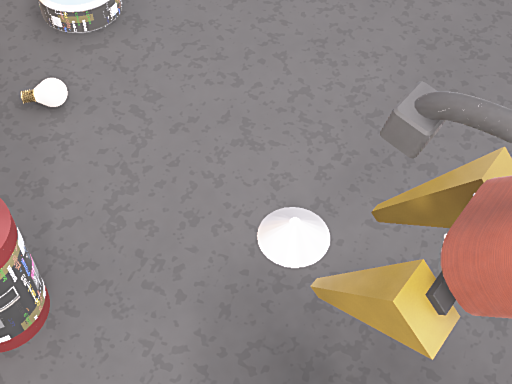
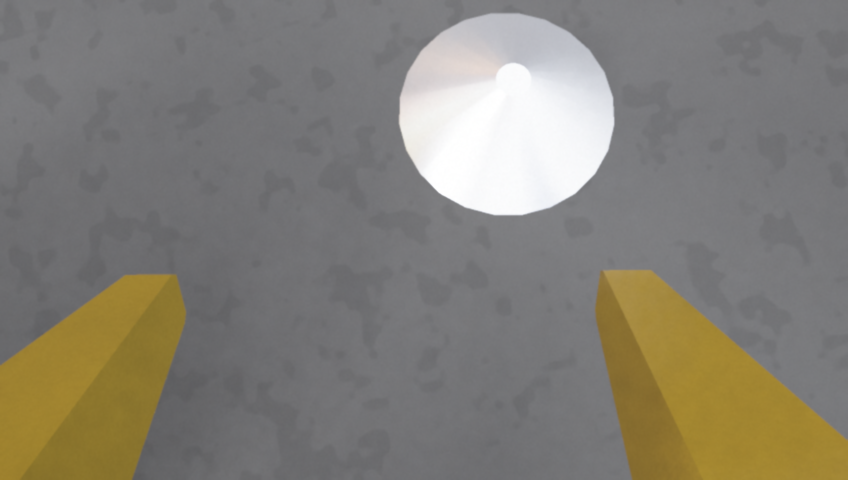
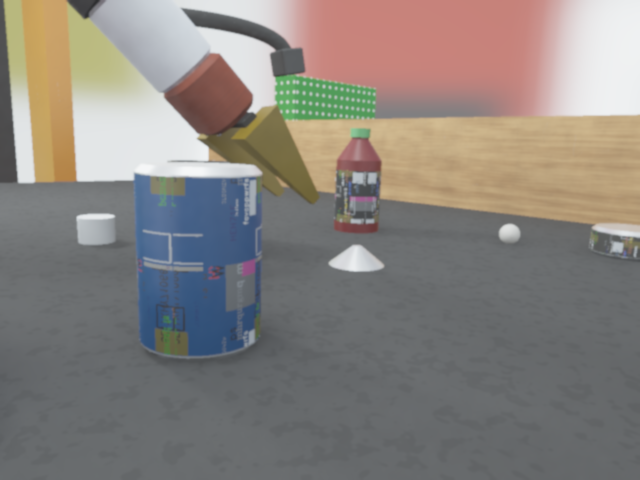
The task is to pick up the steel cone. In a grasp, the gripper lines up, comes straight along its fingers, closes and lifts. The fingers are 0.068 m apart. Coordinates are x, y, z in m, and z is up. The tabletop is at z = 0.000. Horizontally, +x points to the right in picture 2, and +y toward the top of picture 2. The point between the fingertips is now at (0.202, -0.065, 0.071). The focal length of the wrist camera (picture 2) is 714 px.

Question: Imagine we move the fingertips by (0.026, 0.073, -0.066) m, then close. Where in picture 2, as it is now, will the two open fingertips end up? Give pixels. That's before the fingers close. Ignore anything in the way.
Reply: (380, 58) and (629, 54)

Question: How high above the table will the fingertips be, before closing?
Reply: 0.005 m

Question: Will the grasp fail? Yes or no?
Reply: Yes

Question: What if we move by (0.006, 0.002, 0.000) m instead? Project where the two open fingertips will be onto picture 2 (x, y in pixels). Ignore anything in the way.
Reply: (219, 279) and (634, 275)

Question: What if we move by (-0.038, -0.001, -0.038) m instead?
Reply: (70, 323) and (383, 320)
